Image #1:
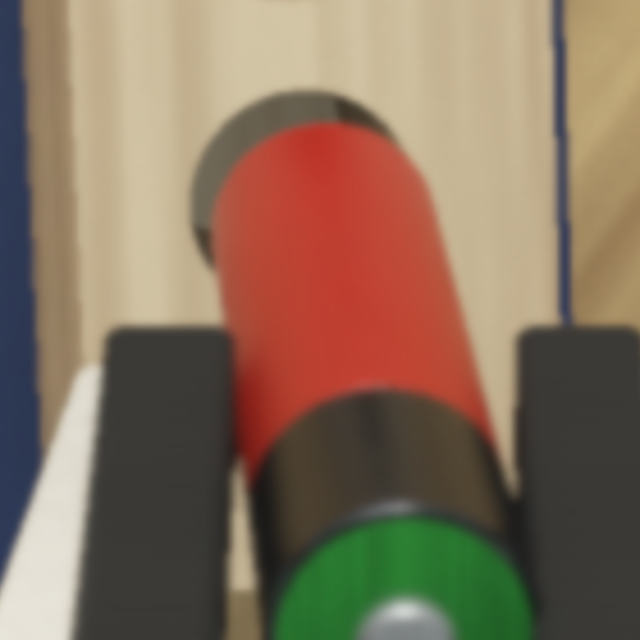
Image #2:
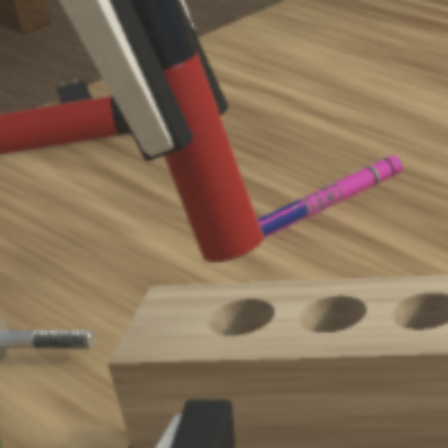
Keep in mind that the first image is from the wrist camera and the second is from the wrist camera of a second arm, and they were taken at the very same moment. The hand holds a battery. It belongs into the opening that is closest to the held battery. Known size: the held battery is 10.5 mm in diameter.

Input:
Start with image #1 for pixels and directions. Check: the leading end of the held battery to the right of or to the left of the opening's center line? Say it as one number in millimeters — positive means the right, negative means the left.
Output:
-1.0
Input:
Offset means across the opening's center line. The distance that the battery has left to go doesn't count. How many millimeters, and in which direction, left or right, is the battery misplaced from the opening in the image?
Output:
1.0 mm, left
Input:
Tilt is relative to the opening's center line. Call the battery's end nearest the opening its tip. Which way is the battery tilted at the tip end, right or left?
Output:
Right
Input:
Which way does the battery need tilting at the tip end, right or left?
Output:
Left
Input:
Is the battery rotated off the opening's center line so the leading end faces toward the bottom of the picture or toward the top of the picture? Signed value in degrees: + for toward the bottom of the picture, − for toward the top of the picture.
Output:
-10.0
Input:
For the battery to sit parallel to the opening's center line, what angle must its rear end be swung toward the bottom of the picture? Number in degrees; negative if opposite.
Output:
-10.0
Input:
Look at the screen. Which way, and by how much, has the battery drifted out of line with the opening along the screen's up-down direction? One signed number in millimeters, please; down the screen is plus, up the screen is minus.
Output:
-1.0 mm
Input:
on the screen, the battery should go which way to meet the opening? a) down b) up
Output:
a
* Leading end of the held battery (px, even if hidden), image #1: (324, 227)
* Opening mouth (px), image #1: (303, 203)
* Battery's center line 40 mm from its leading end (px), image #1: (395, 592)
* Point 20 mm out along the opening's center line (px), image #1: (372, 278)
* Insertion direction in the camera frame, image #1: [-0.17, -0.14, 0.97]
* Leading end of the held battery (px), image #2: (233, 249)
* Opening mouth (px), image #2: (241, 317)
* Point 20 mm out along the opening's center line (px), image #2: (217, 211)
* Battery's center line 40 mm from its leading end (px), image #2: (146, 15)
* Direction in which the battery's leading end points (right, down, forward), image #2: [0.27, 0.87, 0.40]
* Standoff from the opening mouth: 12.5 mm
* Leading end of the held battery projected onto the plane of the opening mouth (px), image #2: (248, 313)
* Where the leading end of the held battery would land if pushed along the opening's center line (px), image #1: (283, 183)
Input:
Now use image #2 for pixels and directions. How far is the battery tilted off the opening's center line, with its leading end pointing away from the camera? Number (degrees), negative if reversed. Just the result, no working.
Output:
-8.8
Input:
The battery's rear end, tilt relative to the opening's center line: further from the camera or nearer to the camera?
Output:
Further
